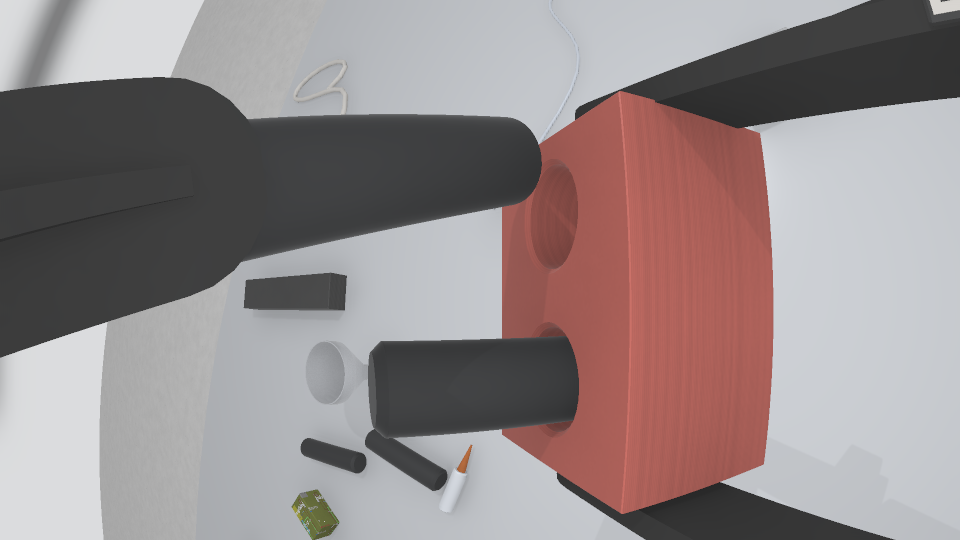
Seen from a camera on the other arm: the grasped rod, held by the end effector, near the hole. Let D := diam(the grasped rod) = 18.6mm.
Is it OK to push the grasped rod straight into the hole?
Not yet. Swing the grasped rod's rear end 8° toward the top of the picture and 30° away from the viewer, pivoting on its tip. Shift the grasped rod 11 mm toward the bottom of the picture and 3 mm toward the viewer. Then push it straight in.
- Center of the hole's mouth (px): (548, 216)
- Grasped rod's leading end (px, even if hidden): (510, 161)
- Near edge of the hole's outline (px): (574, 221)
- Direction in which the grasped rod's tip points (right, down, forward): [0.66, -0.22, 0.72]
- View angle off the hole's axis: 63°
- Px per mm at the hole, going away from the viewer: 2.2
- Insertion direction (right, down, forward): [0.94, 0.02, 0.33]
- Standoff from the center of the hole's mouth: 9 mm
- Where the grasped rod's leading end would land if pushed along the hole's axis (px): (546, 165)
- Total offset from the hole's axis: 11 mm
